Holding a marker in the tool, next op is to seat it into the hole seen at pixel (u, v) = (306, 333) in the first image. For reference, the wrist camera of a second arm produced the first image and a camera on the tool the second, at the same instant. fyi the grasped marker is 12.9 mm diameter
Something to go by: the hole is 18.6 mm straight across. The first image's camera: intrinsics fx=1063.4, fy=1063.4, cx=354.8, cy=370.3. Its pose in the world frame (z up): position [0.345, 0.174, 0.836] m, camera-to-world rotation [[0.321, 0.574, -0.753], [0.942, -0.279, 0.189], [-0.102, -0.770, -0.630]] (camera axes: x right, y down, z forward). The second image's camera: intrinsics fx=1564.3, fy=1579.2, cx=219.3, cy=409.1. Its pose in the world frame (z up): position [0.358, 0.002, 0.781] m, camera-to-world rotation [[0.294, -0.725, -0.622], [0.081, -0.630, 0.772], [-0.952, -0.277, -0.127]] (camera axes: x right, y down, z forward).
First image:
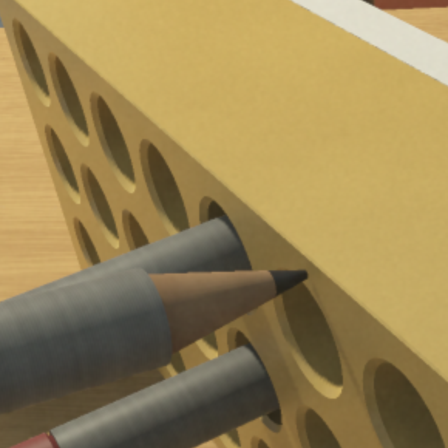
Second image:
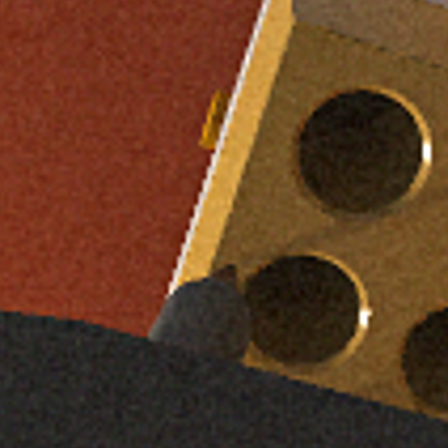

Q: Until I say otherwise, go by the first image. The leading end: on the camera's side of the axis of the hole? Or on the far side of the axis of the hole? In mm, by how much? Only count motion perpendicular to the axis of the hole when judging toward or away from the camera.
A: 10.8 mm to the camera's side
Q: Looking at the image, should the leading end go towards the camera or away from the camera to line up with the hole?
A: away
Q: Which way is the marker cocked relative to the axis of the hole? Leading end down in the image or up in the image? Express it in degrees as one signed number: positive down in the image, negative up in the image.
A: 6
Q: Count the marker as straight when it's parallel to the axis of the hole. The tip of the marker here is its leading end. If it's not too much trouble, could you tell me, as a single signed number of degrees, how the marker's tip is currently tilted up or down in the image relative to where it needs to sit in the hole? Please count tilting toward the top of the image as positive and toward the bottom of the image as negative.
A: -6°
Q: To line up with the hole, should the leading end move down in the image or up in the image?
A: down
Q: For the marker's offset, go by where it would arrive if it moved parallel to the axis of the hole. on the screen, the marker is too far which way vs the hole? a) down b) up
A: b
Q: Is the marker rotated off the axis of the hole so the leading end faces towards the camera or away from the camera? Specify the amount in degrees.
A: 5° away
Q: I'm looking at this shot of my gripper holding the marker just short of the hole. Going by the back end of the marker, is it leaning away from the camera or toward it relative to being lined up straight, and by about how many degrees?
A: Toward the camera, 5°
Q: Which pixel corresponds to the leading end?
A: (306, 274)
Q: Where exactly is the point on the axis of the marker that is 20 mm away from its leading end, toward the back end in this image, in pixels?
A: (169, 312)
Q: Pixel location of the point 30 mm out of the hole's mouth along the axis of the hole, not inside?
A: (115, 418)
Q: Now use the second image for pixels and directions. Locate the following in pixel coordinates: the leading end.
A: (230, 268)
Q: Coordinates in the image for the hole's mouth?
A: (301, 314)
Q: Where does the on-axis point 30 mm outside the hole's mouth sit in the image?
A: (308, 403)
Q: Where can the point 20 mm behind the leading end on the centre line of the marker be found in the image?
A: (210, 316)
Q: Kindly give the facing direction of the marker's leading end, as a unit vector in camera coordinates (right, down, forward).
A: [0.15, -0.41, 0.90]
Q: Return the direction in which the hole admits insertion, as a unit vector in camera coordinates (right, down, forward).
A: [0.02, -0.46, 0.89]
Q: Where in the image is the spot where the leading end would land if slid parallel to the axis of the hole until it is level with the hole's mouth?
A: (230, 267)
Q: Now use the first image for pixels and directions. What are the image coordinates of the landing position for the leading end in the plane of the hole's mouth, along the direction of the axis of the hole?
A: (307, 273)
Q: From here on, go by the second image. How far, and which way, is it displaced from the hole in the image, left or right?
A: 10.6 mm left
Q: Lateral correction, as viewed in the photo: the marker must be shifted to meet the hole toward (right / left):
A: Right
